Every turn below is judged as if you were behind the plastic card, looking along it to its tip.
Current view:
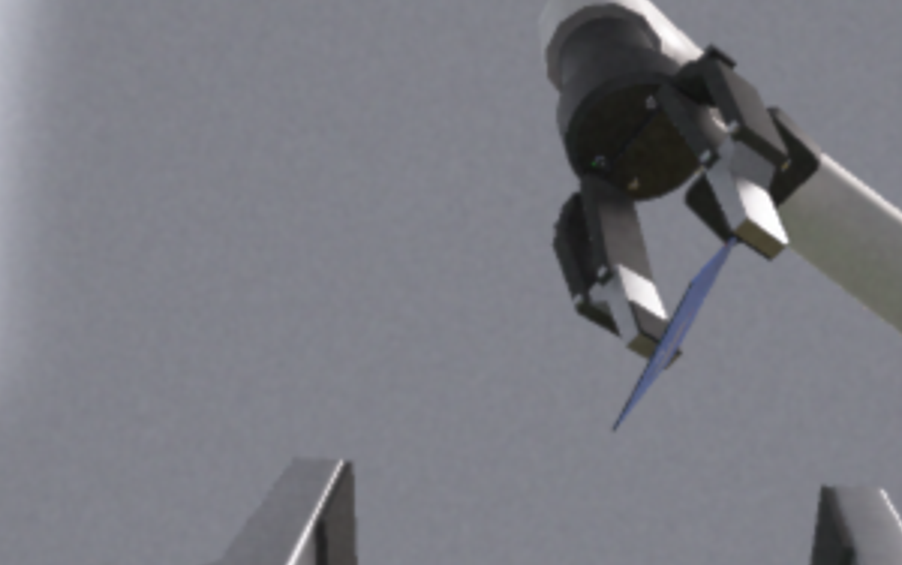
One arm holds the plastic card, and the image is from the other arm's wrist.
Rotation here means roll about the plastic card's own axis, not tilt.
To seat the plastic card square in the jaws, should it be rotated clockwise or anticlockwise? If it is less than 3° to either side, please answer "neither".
Anticlockwise
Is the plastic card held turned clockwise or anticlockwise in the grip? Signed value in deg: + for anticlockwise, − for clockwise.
-14
